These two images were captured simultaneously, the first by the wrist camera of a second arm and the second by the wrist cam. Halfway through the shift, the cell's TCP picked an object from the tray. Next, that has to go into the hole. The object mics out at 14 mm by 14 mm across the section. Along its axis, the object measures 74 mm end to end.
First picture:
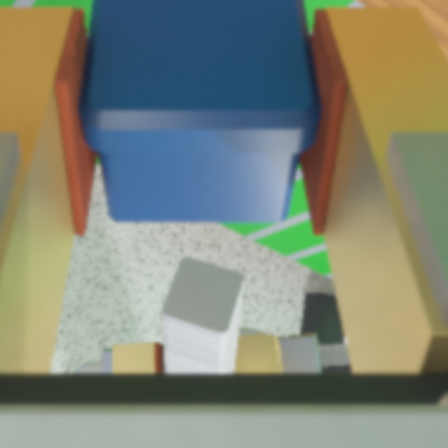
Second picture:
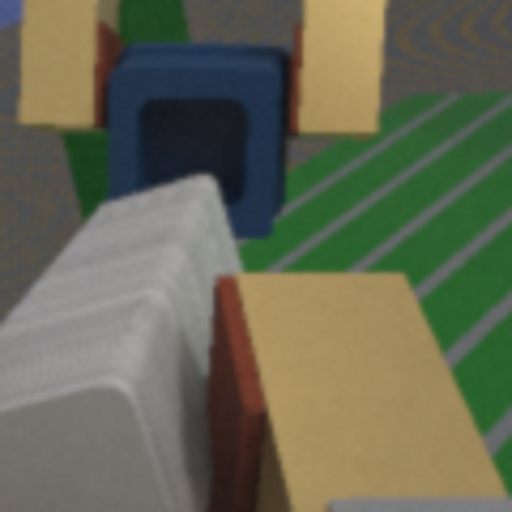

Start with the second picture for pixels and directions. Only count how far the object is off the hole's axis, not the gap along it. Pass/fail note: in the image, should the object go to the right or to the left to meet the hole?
To the left
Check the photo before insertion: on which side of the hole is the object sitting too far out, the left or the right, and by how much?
The right, 2 mm
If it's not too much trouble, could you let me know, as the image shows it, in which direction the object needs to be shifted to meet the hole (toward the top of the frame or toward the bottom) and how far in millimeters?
Toward the top of the frame, 1 mm
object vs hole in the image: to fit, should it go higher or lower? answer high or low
high
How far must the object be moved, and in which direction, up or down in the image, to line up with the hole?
1 mm up
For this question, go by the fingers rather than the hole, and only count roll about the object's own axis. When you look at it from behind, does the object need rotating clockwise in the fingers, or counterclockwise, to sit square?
clockwise
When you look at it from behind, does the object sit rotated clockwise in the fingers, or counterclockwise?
counterclockwise
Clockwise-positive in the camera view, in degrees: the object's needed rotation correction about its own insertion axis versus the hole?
19°
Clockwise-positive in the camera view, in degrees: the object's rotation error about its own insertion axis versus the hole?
-19°
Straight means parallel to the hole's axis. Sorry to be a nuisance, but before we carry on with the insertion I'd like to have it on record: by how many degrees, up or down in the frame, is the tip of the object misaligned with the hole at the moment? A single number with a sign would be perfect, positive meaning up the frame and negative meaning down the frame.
-2°
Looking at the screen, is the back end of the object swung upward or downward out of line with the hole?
upward
